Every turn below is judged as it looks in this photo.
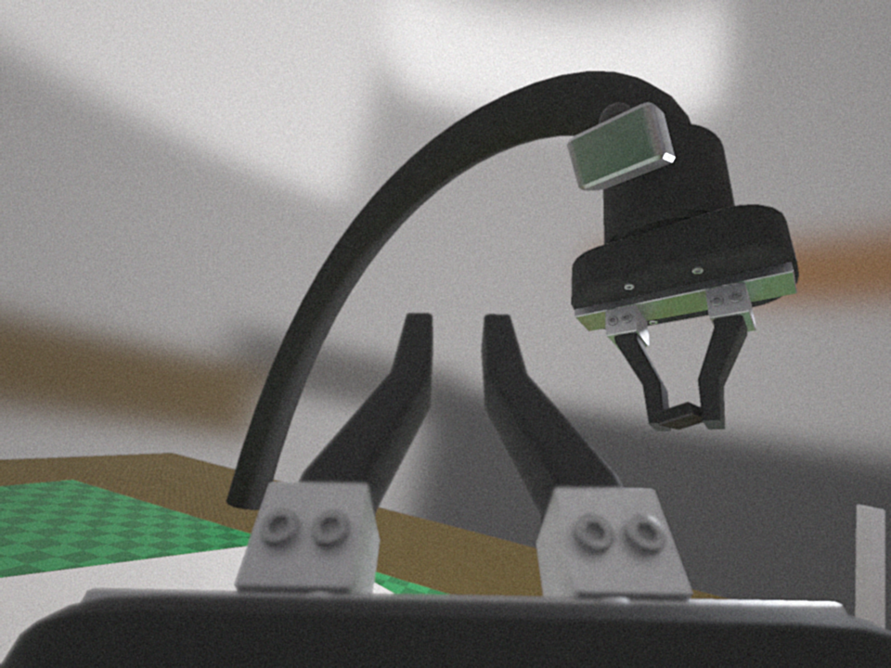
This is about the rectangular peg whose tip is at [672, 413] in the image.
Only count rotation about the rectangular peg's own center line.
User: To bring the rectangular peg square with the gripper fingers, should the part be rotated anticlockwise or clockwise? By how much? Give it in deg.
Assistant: Clockwise, 15 deg
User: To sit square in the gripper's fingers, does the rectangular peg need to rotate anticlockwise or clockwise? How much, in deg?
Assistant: Clockwise, 15 deg
